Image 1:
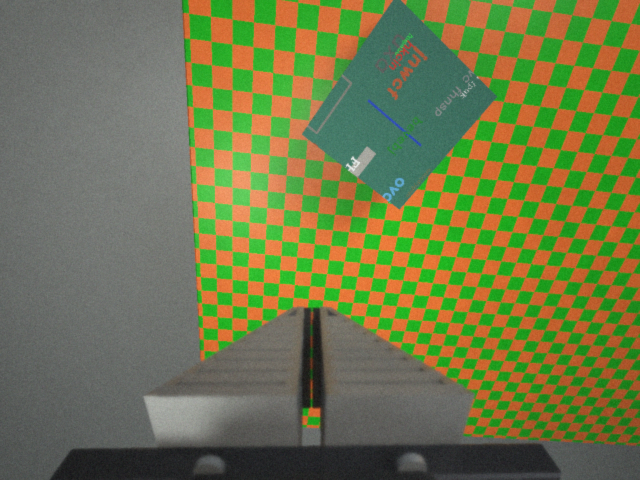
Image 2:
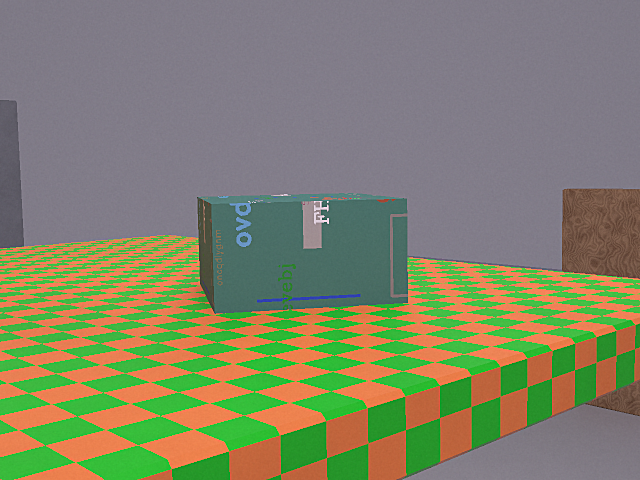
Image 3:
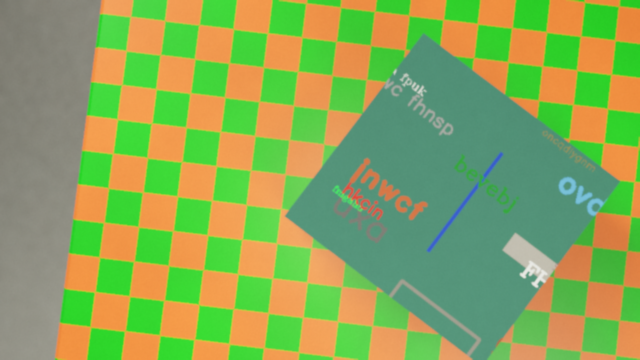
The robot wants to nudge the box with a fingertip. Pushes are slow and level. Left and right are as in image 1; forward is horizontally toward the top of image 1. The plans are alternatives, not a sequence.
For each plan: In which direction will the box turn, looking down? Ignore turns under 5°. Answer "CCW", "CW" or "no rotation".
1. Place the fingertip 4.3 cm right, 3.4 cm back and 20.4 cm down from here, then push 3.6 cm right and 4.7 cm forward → CCW
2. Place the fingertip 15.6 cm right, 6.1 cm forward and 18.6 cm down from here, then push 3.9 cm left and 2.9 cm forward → CCW
